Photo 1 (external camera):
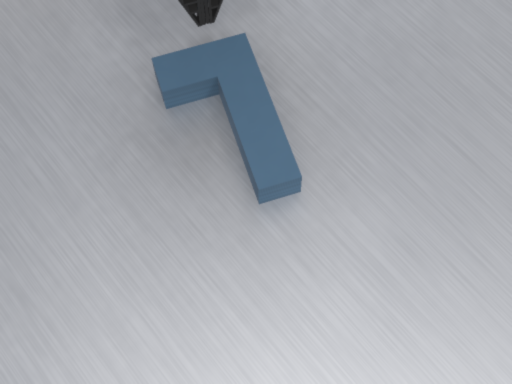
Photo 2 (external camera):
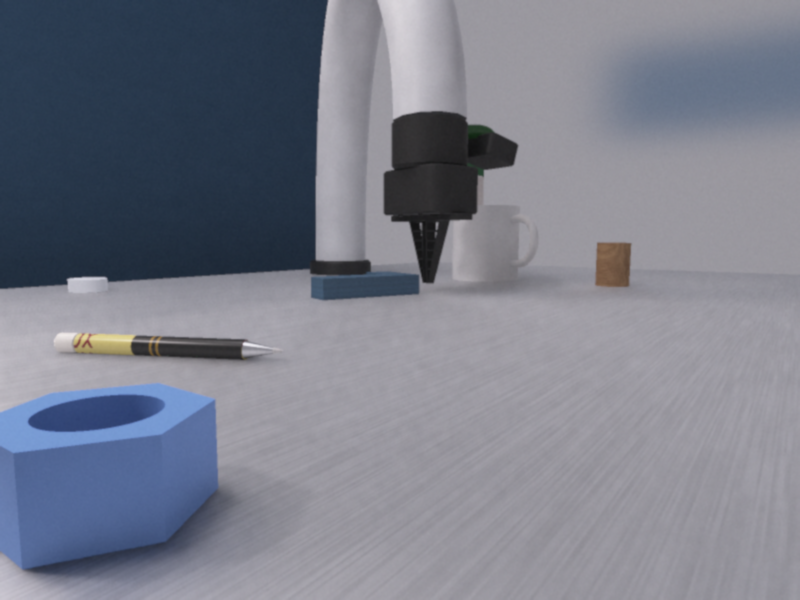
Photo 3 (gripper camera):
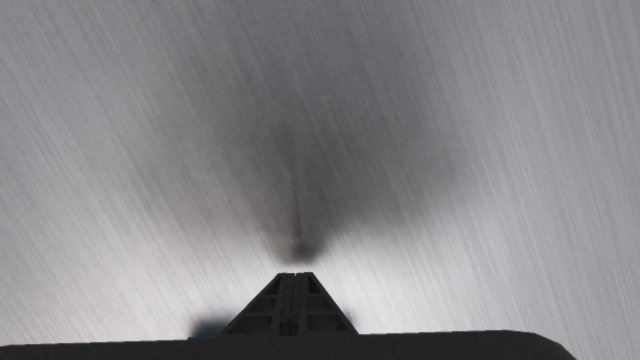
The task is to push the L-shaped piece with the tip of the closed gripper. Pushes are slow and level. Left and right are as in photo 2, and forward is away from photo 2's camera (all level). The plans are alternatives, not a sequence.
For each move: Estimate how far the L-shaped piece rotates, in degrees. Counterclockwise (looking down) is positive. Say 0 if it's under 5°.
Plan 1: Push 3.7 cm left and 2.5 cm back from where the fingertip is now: 0
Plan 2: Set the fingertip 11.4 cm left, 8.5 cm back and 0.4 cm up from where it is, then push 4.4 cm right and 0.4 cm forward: 15
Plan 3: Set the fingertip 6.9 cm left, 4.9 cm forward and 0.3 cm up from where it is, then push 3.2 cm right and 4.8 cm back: -15
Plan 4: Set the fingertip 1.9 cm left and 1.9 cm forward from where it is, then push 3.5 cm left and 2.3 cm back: 11
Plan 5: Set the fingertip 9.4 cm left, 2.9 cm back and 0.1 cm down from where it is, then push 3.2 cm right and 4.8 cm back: 40
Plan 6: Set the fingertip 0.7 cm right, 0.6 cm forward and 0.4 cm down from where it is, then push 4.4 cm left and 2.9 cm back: 0
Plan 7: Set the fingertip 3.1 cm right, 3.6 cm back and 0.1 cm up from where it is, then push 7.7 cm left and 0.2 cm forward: 20
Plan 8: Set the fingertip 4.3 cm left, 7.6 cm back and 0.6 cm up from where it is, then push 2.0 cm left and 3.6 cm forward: -15
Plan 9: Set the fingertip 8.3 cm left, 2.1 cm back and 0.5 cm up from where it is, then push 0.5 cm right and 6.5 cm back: 31
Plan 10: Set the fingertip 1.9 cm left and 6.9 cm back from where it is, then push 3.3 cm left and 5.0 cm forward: 34
